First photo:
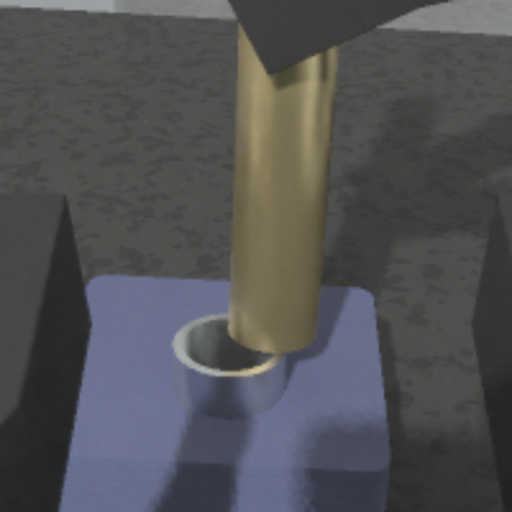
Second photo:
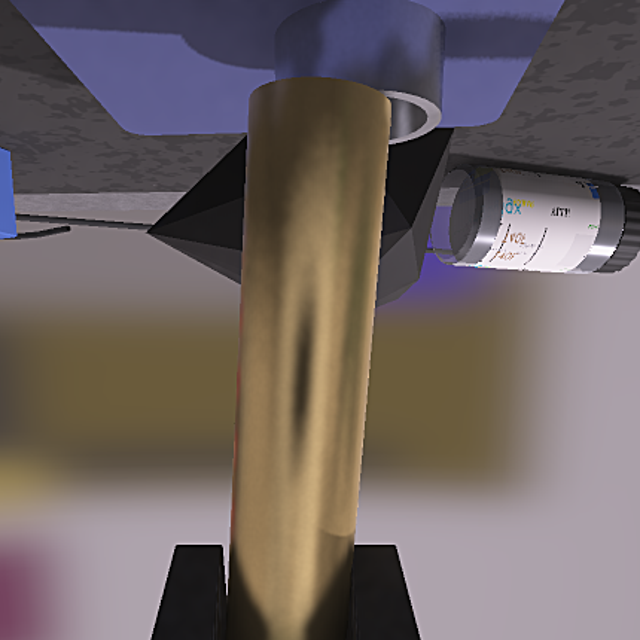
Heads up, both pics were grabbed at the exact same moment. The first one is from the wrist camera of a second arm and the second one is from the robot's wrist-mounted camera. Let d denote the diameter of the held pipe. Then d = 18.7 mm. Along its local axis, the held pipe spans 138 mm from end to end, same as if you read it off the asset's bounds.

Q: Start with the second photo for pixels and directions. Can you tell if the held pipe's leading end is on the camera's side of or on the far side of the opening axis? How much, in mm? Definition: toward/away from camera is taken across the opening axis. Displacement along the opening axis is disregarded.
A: Camera's side, 8.5 mm
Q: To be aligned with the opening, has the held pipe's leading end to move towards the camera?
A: No
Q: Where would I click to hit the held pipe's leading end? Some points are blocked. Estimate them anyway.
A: [320, 106]
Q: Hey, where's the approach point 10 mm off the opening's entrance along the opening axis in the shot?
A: [355, 199]
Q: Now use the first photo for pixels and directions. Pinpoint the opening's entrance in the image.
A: [230, 343]
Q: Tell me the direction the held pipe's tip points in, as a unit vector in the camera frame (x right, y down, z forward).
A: [-0.05, 0.92, 0.40]
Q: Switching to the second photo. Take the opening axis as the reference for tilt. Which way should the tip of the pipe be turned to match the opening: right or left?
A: Left
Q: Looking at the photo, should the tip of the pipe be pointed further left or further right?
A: It should be pointed further left.
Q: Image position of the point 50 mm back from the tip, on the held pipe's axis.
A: [295, 486]
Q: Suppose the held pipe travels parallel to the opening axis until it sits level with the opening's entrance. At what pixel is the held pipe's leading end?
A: [320, 100]
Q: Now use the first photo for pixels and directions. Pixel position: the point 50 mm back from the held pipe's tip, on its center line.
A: [285, 98]
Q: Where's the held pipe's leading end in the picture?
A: [273, 330]
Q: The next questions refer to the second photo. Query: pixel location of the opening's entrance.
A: [357, 121]
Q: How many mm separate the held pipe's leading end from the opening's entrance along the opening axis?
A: 0.7 mm
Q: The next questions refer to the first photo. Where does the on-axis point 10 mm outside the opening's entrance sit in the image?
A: [231, 301]
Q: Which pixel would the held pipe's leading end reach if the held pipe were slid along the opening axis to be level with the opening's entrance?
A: [272, 332]
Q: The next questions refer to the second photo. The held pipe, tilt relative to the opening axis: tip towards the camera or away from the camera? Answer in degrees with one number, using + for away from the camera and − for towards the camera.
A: 0
